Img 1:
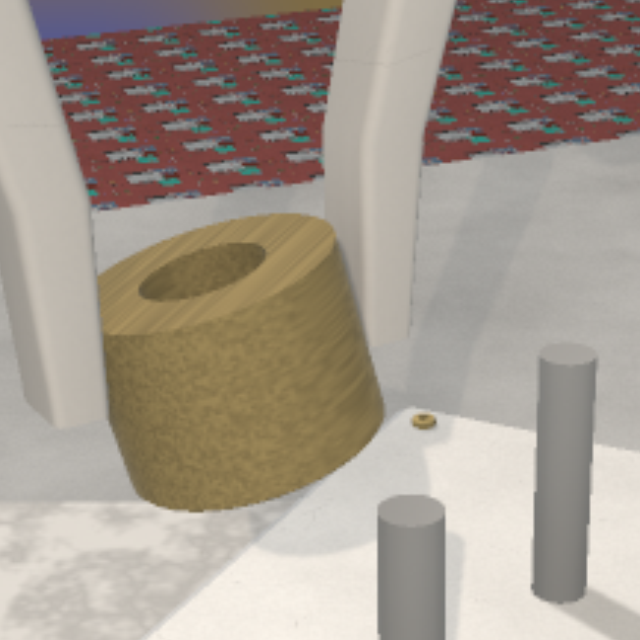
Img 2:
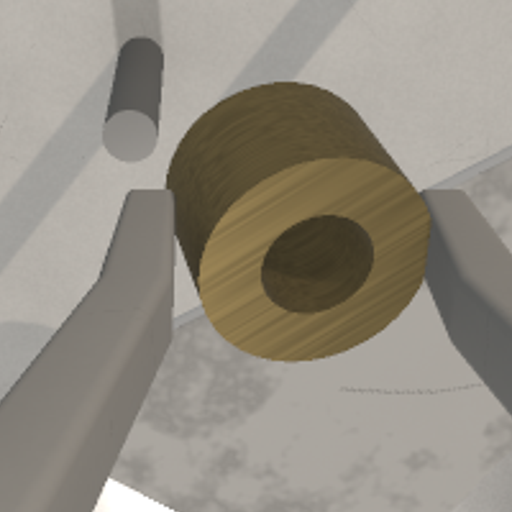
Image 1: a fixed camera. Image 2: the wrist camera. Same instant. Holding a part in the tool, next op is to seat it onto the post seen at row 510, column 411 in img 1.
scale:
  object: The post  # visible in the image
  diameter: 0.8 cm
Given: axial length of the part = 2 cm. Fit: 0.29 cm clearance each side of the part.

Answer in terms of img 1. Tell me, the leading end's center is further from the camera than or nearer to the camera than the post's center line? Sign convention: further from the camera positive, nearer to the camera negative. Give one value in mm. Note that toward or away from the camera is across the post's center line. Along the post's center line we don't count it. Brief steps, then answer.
Img 1: leading end at (257, 442), post at (411, 510)
Img 2: leading end at (270, 180), post at (130, 136)
Let g be the gap along the axis, d the offset away from img 1's camera, and s the offset to the right in img 1
s ≈ -17.0 mm
In img 1 it looks 7.2 mm out along the axis: 0.88 g + 0.47 d + 0.02 s = 7.2
In img 2 it looks 3.0 mm out along the axis: 0.36 g + 0.86 d - 0.35 s = 3.0
Solving: g = 13.4 mm, d = -9.0 mm
=> -9.0

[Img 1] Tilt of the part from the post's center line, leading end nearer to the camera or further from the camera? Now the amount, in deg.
0 degrees

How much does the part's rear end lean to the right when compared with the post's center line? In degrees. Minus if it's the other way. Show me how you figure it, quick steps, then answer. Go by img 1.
Leading end at (257, 442)
20 mm back along its center line: (203, 274)
If it were straight, that would be at (250, 267)
The difference has a component of 47.0 px to the left
At about 9.67 px/mm, that's 47.0 / 9.67 = 4.9 mm
Its rear end leans asin(4.9 / 20) = 14° that way, so its leading end points to the right
=> -14
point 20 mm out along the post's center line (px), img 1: (410, 350)
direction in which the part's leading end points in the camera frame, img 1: [0.28, 0.87, 0.41]
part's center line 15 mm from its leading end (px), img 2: (304, 241)
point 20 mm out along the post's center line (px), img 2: (122, 193)
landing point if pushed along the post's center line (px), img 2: (264, 143)
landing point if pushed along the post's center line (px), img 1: (262, 552)
